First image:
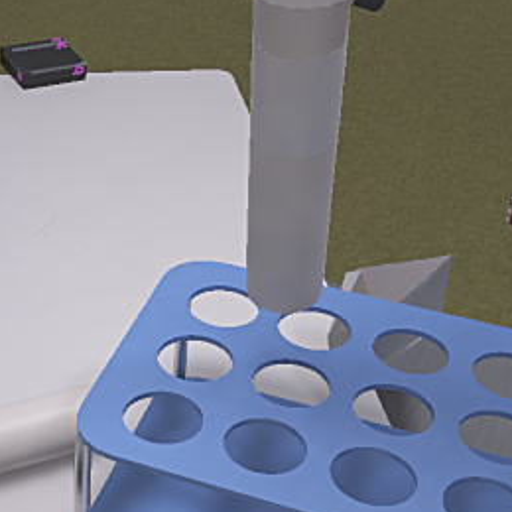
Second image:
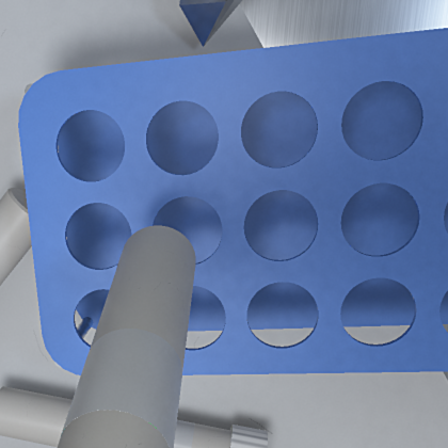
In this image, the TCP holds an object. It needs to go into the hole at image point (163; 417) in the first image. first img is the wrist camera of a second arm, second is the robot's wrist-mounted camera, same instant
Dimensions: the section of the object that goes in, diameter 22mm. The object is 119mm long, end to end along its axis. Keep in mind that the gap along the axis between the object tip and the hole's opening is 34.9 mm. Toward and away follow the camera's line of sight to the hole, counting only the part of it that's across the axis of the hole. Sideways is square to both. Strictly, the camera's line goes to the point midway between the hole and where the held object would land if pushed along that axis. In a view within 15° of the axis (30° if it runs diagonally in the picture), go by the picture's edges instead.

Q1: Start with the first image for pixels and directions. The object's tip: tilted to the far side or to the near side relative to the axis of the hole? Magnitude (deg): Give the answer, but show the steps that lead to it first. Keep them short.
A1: If it were straight, the object would be seen about 56° from end-on
It's seen about 43° from end-on
Its rear end leans 56 - 43 = 13° to the near side, so its tip points to the far side
So: far side, 13°
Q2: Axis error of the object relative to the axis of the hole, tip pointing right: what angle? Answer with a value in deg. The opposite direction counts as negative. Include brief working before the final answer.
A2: Tip at (283, 287)
50 mm back along its center line: (292, 156)
If it were straight, that would be at (305, 133)
The difference has a component of 12.1 px left
At about 3.88 px/mm, that's 12.1 / 3.88 = 3.1 mm
Its rear end leans asin(3.1 / 50) = 4° that way, so its tip points right
So: 4
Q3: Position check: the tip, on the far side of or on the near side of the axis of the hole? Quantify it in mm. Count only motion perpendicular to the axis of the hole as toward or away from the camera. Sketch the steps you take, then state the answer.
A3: The first image: tip at (283, 287), hole at (163, 417)
The second image: tip at (158, 258), hole at (105, 321)
Let g be the gap along the axis, d the offset away from the first image's camera, and s the offset to the right in the first image
s ≈ 30.8 mm
In the first image it looks 40.0 mm out along the axis: 0.76 g + 0.65 d - 0.04 s = 40.0
In the second image it looks -24.1 mm out along the axis: 0.34 g - 0.63 d - 0.7 s = -24.1
Solving: g = 34.8 mm, d = 22.8 mm
So: far side, 22.8 mm
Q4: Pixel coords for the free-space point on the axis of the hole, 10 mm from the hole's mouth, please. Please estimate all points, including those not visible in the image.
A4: (165, 390)
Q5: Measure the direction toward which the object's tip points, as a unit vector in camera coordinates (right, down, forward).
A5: [0.10, 0.68, 0.73]
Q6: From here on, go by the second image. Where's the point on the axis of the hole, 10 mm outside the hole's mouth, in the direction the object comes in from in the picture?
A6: (100, 329)
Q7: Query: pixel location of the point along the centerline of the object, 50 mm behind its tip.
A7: (138, 348)
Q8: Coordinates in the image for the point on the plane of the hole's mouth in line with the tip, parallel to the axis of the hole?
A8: (169, 237)
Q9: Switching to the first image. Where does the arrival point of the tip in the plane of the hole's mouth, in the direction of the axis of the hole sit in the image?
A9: (270, 381)
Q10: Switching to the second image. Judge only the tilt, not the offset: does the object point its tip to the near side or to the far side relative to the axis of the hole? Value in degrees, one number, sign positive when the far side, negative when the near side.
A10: -12
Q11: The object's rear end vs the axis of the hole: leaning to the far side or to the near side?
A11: far side
